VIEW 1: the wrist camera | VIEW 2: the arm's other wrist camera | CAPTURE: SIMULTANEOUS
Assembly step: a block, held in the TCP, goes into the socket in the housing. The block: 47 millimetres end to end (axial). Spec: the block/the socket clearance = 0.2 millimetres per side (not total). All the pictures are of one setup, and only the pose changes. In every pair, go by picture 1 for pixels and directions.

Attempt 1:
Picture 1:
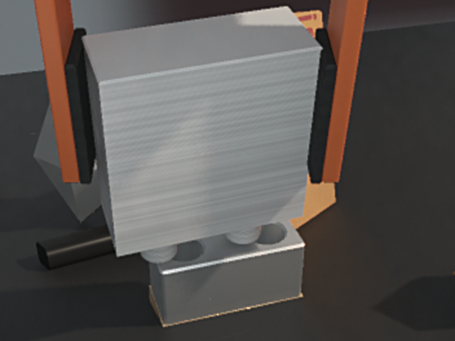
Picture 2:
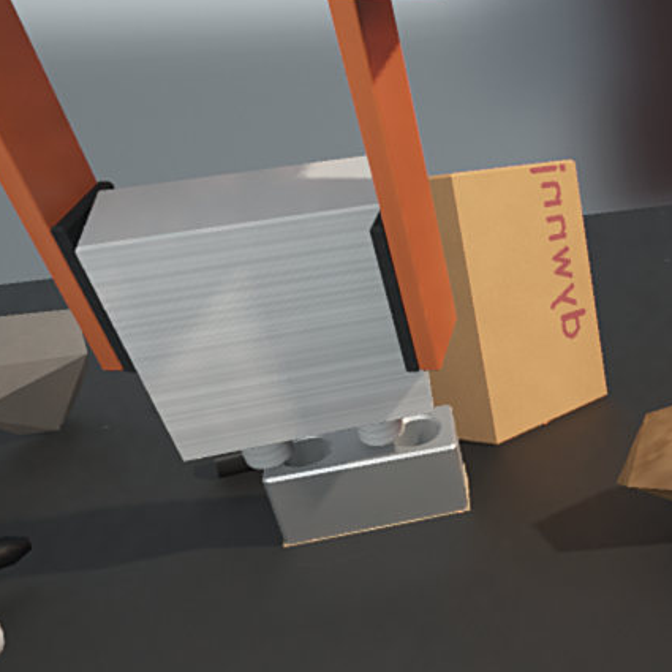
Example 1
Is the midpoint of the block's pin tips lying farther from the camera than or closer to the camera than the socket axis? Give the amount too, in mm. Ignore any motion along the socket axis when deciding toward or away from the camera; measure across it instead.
closer, 2 mm

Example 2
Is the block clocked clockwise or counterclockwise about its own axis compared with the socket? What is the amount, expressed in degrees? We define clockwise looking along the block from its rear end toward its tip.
counterclockwise, 1°
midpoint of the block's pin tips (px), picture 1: [200, 242]

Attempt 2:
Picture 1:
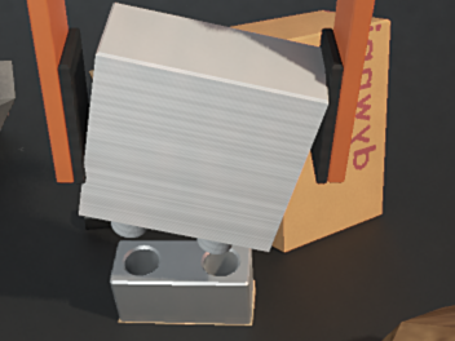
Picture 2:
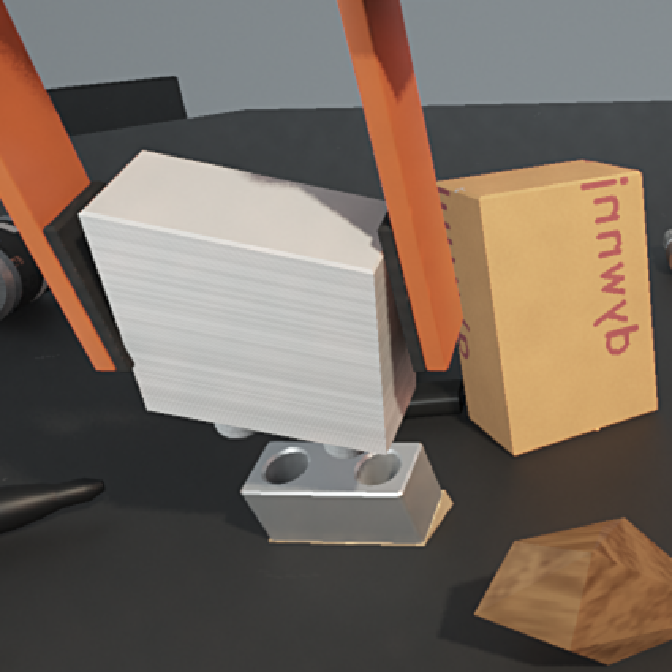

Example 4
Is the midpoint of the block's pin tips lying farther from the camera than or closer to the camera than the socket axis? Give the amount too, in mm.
closer, 4 mm

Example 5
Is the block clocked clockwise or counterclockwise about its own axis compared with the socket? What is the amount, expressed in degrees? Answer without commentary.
0°
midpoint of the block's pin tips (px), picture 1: [171, 233]

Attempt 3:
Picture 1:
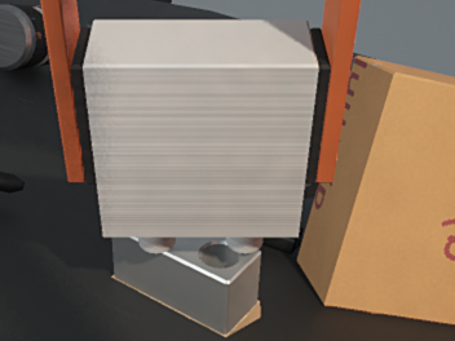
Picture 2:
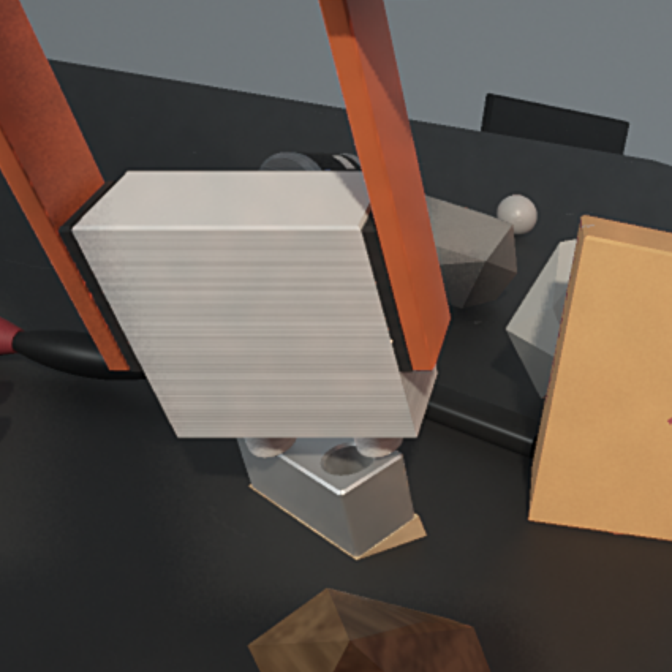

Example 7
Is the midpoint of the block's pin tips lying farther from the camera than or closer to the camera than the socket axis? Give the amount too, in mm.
closer, 3 mm

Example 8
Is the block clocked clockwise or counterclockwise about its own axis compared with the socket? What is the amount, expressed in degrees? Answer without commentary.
counterclockwise, 36°
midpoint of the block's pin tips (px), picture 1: [200, 242]
